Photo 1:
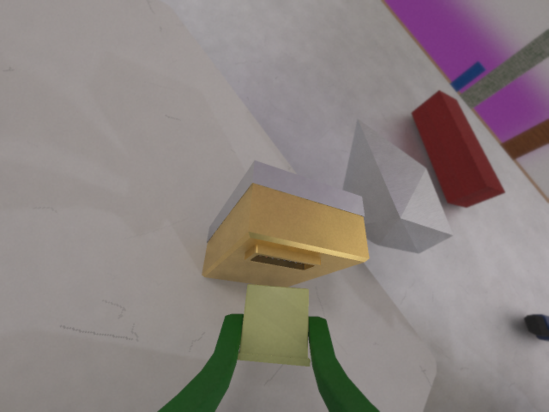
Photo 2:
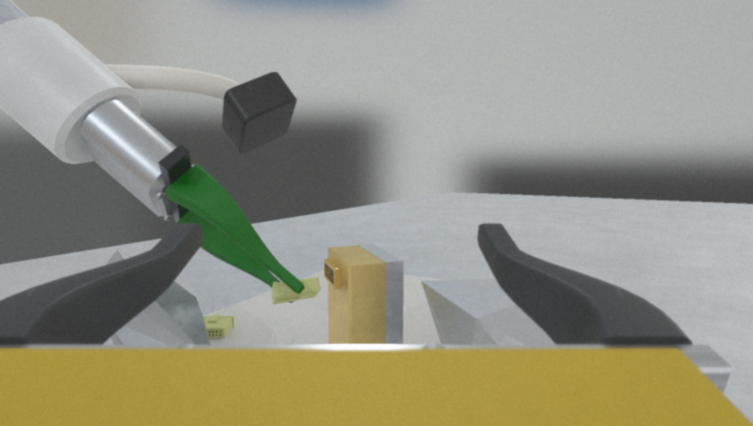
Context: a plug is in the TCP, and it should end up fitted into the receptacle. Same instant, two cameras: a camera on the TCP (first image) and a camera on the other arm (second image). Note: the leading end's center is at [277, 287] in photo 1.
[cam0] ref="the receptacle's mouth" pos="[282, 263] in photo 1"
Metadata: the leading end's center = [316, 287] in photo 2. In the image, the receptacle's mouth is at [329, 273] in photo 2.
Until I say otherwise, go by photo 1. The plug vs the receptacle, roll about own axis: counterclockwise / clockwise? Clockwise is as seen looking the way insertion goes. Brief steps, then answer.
Across its leading end, its midline runs from [248, 285] to [307, 290]
Matched to the receptacle, that would run from [250, 283] to [303, 291]
So it's rolled about 27° counterclockwise
Answer: counterclockwise
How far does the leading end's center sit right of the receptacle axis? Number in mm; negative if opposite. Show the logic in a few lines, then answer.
Leading end at [277, 287], receptacle at [282, 263]
Gap along the axis ≈ 7.6 mm
Pushed straight in, it lands at [278, 268]
Its miss has a component of 4.1 px left
Scale that way ≈ 2.59 px/mm
Offset = 4.1 / 2.59 = 1.6 mm
Answer: -1.6
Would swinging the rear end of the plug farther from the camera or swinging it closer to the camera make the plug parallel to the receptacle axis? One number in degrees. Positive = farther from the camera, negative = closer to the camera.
-3
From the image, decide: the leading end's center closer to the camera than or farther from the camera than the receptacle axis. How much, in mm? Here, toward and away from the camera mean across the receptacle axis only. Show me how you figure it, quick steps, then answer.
Photo 1: leading end at [277, 287], receptacle at [282, 263]
Photo 2: leading end at [316, 287], receptacle at [329, 273]
Let g be the gap along the axis, d the offset away from photo 1's camera, and s the offset to the right in photo 1
s ≈ -1.6 mm
In photo 1 it looks 9.3 mm out along the axis: 0.96 g + 0.27 d = 9.3
In photo 2 it looks 7.4 mm across the axis (down is positive): 0.98 d - 0.22 s = 7.4
Solving: g = 7.7 mm, d = 7.2 mm
Answer: farther, 7.2 mm
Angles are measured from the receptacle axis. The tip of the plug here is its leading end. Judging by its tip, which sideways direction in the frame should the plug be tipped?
Left
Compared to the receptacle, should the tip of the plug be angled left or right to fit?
Left.
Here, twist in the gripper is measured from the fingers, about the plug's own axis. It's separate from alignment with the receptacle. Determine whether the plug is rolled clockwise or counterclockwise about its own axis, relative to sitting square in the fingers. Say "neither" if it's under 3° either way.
neither
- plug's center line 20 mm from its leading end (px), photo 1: [273, 347]
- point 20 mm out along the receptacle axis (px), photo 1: [281, 321]
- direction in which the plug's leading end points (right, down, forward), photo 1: [0.08, -0.90, 0.44]
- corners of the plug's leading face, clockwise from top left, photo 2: [318, 276], [320, 290], [315, 297], [313, 285]
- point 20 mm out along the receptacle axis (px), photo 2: [294, 276]
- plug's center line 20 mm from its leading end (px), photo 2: [281, 292]
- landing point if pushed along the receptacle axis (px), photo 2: [329, 286]
